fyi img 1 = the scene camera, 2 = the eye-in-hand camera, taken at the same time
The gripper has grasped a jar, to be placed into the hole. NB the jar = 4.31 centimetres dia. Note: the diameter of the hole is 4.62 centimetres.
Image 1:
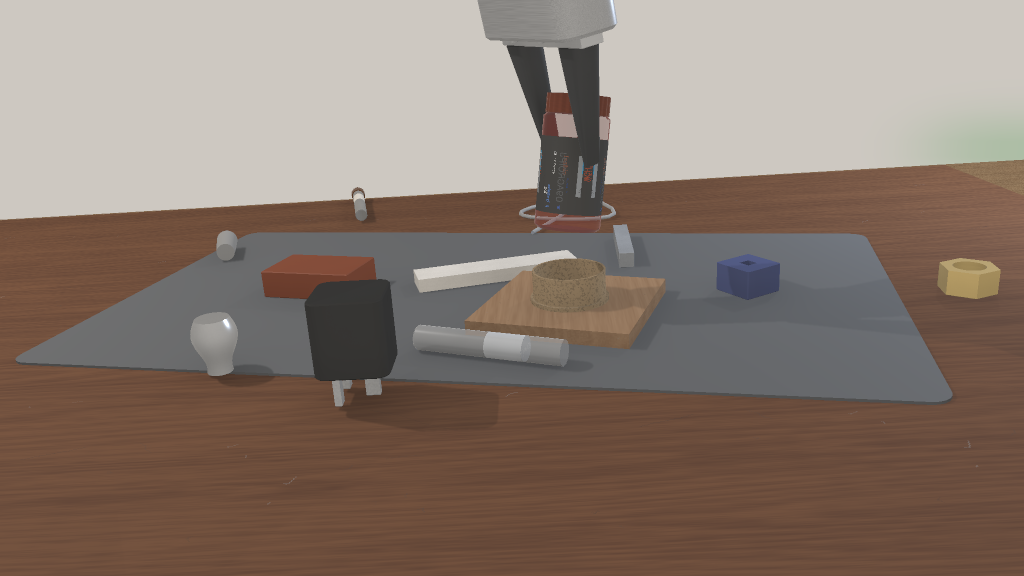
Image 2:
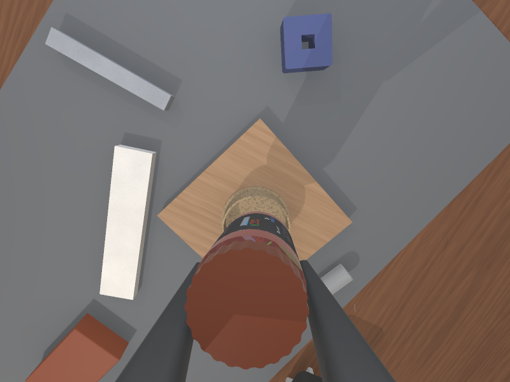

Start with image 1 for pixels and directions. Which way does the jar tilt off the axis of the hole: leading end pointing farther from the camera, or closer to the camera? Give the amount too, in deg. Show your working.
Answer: If it were straight, the jar would be seen about 75° from end-on
It's seen about 84° from end-on
Its back end leans 84 - 75 = 9° farther from the camera, so its leading end points closer to the camera
Answer: closer, 9°
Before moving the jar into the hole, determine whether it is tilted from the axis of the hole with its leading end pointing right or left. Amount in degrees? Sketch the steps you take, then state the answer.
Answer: Leading end at (566, 228)
50 mm back along its center line: (573, 151)
If it were straight, that would be at (563, 152)
The difference has a component of 10.1 px right
At about 1.56 px/mm, that's 10.1 / 1.56 = 6.5 mm
Its back end leans asin(6.5 / 50) = 7° that way, so its leading end points left
Answer: left, 7°
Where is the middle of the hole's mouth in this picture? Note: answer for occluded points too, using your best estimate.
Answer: (568, 269)
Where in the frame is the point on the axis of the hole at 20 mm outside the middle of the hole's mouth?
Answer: (567, 240)
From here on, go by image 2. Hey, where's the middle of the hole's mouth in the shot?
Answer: (256, 228)
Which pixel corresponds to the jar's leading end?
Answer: (257, 245)
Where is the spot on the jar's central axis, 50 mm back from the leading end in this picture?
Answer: (252, 272)
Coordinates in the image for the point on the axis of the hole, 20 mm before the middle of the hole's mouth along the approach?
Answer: (256, 240)
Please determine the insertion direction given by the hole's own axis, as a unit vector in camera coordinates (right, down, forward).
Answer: [-0.02, -0.25, 0.97]
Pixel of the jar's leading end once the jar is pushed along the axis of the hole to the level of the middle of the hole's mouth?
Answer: (256, 228)
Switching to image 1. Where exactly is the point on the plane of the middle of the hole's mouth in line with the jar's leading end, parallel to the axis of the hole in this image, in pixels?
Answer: (568, 269)
